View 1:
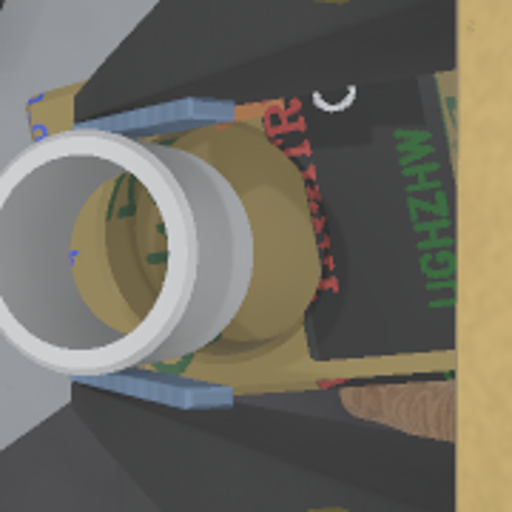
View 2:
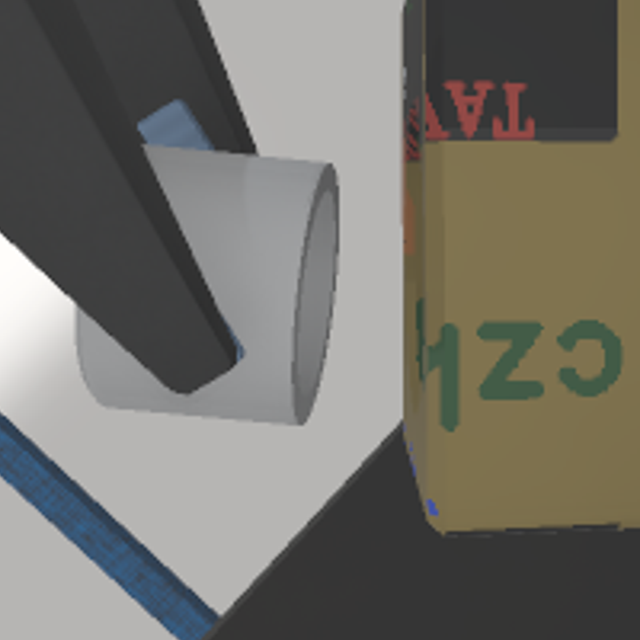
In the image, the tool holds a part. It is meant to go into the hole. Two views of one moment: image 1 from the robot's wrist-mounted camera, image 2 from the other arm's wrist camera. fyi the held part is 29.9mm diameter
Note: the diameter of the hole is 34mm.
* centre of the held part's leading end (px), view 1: [146, 252]
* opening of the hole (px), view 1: [204, 241]
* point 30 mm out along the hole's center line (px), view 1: [103, 273]
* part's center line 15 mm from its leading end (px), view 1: [101, 252]
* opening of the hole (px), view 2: [413, 259]
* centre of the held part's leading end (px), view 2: [317, 293]
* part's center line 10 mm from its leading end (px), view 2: [230, 284]
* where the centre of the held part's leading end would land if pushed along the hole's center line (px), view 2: [413, 291]
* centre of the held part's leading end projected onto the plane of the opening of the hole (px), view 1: [180, 242]
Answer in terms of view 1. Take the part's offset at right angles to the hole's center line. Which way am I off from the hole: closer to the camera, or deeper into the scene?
Deeper into the scene.
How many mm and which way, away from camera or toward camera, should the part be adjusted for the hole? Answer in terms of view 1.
4 mm toward the camera.
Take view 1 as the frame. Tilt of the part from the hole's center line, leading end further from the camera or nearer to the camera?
further
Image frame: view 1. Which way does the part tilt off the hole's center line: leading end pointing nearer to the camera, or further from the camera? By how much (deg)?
7.0 degrees further
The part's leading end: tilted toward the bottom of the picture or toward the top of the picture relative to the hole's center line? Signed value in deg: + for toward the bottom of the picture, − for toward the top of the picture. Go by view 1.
6.4
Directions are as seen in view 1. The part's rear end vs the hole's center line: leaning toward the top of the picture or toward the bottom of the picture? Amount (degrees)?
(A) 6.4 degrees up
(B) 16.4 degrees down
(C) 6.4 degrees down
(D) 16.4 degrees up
A
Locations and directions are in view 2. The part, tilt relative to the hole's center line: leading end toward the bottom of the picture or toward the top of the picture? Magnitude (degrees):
6.4 degrees down
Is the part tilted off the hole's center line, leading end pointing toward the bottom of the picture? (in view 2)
yes
